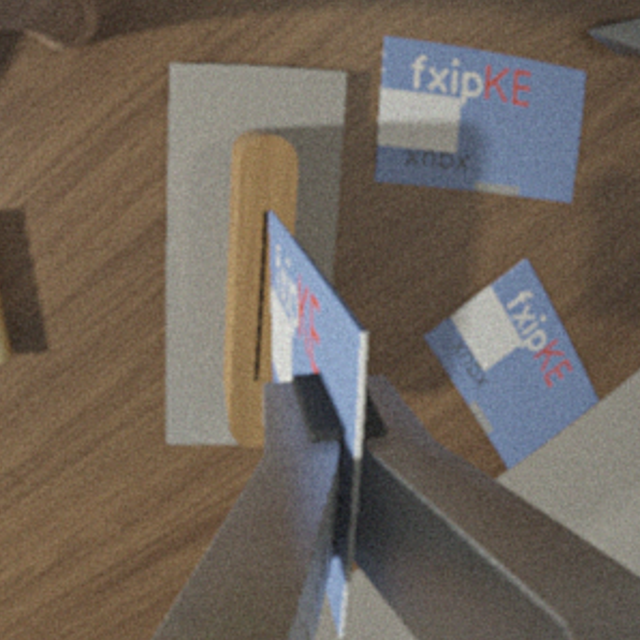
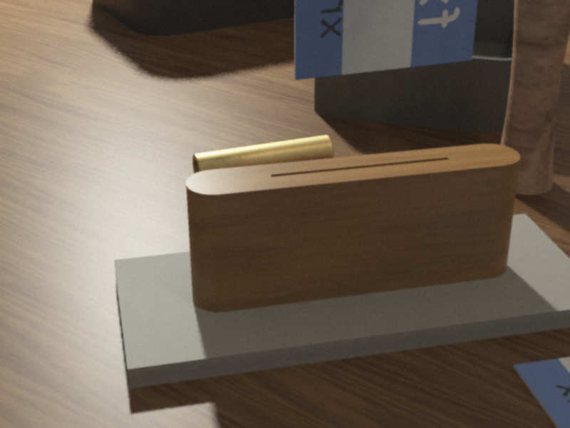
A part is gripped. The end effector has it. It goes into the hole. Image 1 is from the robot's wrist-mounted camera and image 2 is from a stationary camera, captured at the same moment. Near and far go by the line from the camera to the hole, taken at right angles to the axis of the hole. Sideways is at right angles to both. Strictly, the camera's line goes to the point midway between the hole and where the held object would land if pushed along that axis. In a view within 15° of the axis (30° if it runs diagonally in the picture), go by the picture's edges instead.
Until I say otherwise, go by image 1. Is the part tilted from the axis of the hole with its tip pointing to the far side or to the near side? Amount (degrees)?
0 degrees
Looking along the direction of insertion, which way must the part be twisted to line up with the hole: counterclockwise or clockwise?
clockwise
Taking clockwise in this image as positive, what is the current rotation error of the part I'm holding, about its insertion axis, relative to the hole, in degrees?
-5°
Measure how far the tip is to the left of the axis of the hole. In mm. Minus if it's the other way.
-2
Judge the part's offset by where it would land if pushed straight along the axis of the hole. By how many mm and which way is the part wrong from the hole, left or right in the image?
2 mm right
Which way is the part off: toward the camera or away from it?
Toward the camera, 6 mm.
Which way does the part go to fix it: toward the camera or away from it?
Away from the camera, 6 mm.
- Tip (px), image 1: [273, 311]
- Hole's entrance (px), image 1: [261, 299]
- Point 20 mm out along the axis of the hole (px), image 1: [268, 321]
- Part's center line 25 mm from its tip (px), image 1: [288, 348]
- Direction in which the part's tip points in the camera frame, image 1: [-0.04, -0.39, 0.92]
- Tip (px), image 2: [385, 69]
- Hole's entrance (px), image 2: [361, 166]
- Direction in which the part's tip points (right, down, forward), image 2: [0.00, 0.88, 0.47]
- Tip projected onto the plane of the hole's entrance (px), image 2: [380, 164]
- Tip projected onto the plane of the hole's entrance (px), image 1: [261, 280]
